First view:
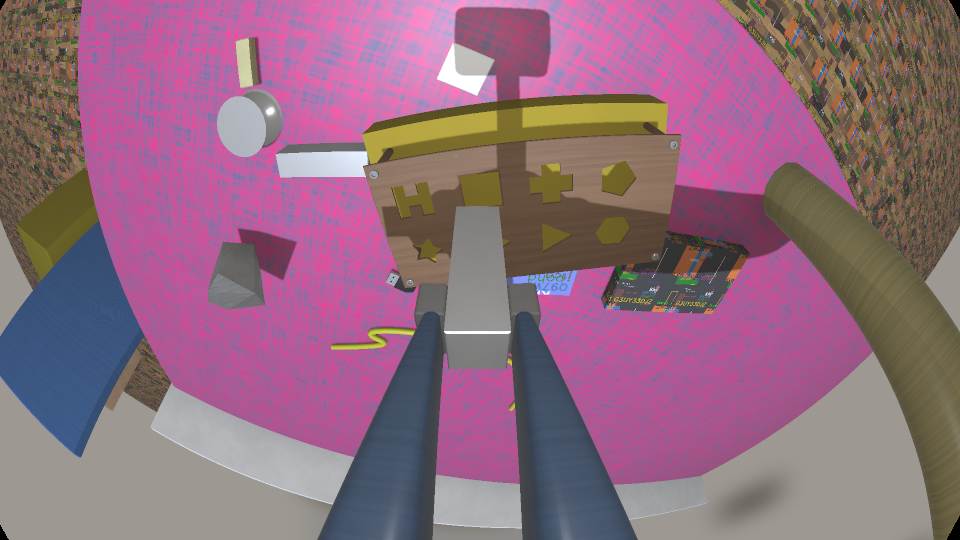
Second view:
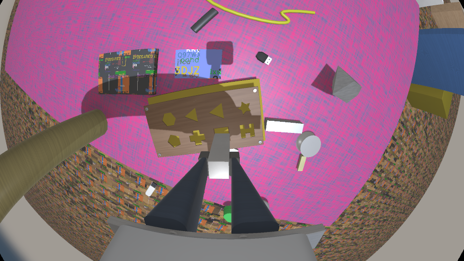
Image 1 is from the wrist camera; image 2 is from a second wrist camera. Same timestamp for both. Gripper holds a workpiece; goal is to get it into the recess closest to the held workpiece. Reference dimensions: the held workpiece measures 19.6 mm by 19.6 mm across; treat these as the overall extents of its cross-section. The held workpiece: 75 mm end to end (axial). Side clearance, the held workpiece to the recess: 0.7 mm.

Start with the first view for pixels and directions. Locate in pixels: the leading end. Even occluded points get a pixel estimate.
(477, 223)
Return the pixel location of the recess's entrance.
(481, 191)
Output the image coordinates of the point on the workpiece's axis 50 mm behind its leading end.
(477, 297)
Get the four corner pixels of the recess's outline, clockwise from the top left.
(459, 177), (498, 172), (502, 206), (465, 210)
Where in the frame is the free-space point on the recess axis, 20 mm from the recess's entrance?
(481, 209)
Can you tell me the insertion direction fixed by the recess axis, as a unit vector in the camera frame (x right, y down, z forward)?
[0.01, -0.63, 0.77]
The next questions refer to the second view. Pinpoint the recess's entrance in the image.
(222, 134)
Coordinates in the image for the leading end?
(222, 140)
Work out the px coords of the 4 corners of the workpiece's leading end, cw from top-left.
(215, 133), (229, 133), (229, 146), (215, 146)
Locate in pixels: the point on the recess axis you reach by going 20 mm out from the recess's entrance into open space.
(221, 139)
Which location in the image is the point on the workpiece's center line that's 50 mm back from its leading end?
(220, 157)
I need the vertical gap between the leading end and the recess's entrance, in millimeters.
29.2 mm
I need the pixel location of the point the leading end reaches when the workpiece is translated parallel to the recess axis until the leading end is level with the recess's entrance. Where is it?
(223, 132)
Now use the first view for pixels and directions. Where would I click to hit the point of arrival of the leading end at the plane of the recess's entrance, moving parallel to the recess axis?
(478, 195)
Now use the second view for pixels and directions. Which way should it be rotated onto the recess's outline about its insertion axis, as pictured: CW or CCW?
CCW
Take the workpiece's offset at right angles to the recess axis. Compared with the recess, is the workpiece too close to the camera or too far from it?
Too close
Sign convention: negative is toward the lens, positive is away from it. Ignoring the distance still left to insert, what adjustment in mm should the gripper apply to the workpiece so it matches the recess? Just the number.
2.7
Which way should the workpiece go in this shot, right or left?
It should go left.
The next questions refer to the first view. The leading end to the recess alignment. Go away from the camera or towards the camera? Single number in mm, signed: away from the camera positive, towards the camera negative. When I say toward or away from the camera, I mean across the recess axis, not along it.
-2.5
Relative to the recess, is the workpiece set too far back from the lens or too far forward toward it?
Too far back from the lens, 2.5 mm.
